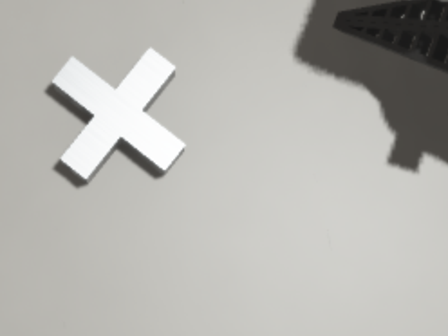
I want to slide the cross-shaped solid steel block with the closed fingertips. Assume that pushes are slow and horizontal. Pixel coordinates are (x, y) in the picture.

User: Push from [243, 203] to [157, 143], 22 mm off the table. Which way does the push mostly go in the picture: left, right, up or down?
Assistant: left

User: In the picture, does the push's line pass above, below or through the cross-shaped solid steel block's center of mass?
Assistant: Through it

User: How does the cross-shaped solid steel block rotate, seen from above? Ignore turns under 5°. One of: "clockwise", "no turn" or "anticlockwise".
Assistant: no turn
